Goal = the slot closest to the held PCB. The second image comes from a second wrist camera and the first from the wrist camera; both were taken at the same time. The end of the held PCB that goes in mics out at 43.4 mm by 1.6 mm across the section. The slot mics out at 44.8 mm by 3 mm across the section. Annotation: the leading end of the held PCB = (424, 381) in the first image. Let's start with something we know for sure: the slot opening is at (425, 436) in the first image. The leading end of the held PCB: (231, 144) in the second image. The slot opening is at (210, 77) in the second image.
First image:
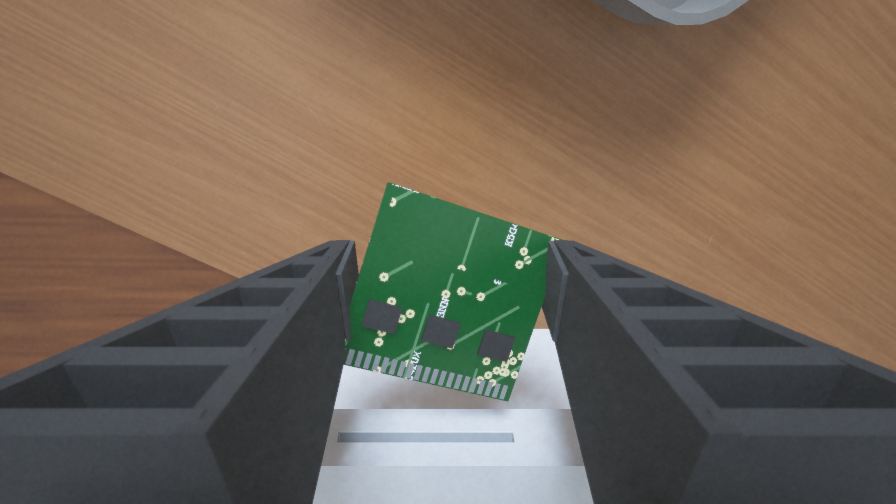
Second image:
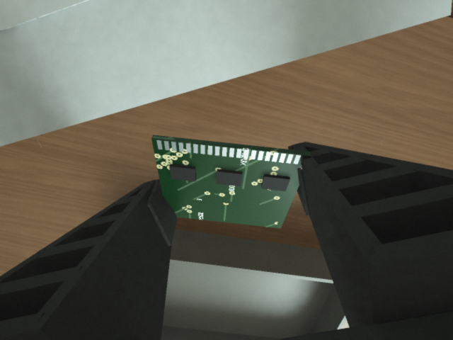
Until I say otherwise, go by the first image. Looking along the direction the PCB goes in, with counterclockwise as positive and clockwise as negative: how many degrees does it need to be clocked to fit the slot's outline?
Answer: -8°
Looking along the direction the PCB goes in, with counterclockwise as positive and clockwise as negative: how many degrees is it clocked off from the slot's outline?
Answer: 8°
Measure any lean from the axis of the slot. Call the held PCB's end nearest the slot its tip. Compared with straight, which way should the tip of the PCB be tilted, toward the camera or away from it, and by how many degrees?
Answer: Away from the camera, 22°
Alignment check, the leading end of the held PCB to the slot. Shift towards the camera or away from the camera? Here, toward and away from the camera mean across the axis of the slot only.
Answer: Towards
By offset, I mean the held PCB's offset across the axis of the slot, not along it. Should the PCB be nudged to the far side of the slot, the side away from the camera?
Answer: No
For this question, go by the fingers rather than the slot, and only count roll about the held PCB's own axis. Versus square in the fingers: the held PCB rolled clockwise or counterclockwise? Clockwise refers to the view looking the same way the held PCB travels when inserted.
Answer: Counterclockwise
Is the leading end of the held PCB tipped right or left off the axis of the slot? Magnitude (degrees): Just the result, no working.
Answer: Left, 20°
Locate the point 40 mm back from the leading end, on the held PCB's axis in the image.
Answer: (477, 219)
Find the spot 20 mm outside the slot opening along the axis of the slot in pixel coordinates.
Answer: (423, 379)
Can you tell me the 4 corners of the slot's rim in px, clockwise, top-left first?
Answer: (339, 431), (512, 431), (514, 441), (336, 441)
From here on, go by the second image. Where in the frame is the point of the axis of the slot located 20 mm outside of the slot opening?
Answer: (233, 150)
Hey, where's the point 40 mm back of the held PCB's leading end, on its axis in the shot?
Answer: (224, 218)
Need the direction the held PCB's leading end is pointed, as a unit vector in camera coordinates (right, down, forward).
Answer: [0.06, -0.62, -0.78]
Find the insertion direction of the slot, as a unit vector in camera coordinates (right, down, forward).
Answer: [-0.27, -0.84, -0.46]
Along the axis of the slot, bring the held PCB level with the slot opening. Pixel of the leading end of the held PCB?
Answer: (211, 77)
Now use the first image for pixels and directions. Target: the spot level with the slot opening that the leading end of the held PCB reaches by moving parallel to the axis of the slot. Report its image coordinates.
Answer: (426, 434)
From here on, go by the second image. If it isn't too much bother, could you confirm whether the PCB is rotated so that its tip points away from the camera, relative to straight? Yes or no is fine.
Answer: No
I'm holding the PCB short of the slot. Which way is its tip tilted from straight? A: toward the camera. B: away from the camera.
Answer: A
